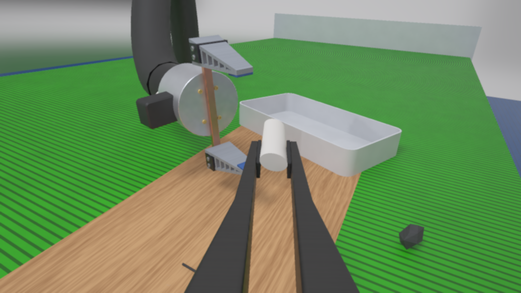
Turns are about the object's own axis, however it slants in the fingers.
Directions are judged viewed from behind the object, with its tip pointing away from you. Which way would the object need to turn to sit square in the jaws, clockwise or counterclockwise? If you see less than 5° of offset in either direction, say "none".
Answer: Counterclockwise
